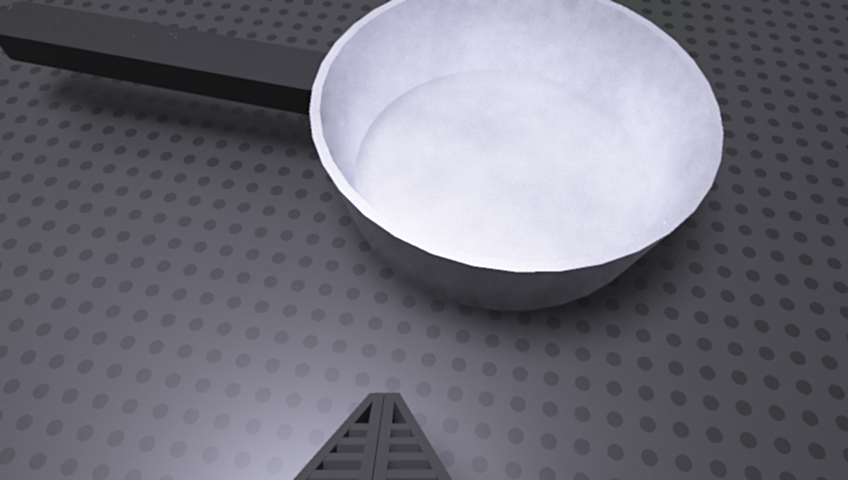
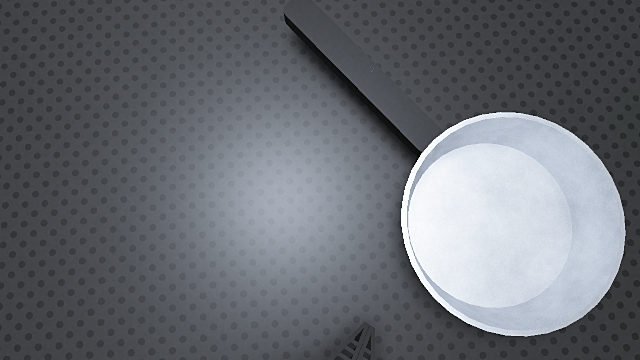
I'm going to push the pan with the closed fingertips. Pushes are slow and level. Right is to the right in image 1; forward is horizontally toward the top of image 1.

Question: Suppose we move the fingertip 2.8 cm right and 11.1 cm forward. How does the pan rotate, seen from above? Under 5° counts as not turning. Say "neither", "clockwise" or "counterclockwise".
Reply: neither

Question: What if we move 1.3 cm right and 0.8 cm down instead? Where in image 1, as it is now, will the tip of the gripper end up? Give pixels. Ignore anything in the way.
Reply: (433, 420)

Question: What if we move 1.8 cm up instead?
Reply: (381, 390)

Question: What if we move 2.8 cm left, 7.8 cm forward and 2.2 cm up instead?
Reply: (301, 145)

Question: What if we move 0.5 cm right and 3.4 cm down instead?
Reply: (407, 444)

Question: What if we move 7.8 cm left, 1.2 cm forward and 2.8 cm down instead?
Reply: (152, 401)
